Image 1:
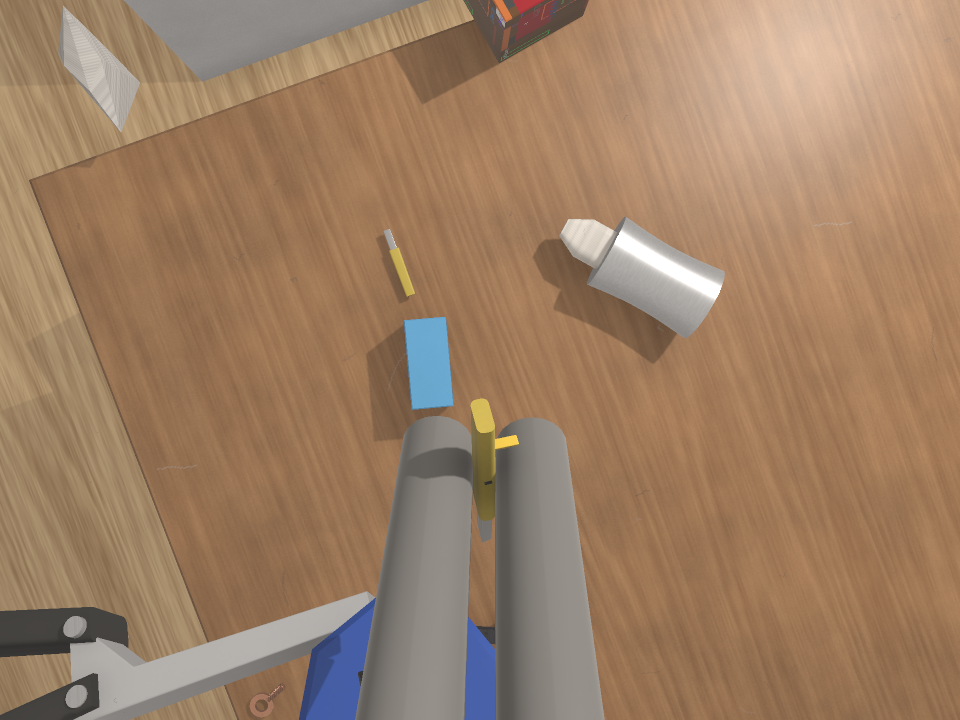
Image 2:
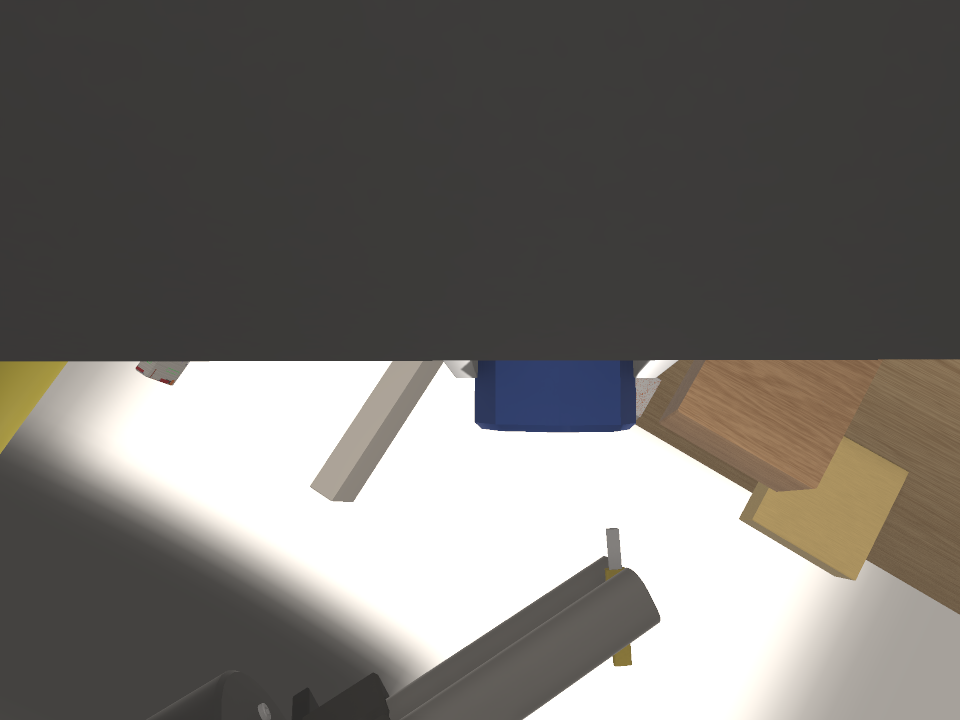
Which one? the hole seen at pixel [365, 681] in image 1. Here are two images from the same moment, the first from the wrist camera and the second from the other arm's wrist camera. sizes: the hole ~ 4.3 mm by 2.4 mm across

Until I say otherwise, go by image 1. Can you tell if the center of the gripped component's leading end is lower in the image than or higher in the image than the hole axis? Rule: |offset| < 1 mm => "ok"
higher

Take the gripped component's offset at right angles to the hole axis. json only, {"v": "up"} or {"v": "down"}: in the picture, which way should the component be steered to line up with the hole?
{"v": "down"}

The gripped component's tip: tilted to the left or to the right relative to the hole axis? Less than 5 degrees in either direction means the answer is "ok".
ok

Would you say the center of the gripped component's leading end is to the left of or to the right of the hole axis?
right

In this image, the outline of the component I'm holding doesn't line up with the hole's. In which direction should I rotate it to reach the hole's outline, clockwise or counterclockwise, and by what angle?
Counterclockwise, 5°.

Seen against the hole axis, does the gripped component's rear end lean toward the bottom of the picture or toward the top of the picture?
up

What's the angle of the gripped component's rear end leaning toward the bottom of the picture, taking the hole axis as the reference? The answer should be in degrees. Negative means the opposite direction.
-4
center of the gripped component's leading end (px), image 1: (484, 531)
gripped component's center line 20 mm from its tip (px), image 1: (483, 478)
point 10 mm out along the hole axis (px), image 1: (358, 672)
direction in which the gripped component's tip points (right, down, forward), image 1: [0.01, 0.58, 0.82]
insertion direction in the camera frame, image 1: [0.00, 0.52, 0.85]
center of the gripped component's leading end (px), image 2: (611, 528)
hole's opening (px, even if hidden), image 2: (578, 430)
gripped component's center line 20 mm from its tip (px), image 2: (617, 599)
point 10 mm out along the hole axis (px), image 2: (578, 470)
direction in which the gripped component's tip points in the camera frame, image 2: [-0.07, -1.00, 0.06]
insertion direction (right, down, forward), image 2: [0.00, -1.00, 0.07]
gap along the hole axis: 29.5 mm
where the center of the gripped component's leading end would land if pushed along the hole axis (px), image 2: (610, 426)
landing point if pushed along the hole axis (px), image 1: (483, 578)

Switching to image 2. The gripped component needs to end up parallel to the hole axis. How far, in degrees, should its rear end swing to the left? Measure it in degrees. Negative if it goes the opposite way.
4

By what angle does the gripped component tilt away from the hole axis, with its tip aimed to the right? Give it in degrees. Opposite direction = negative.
-4
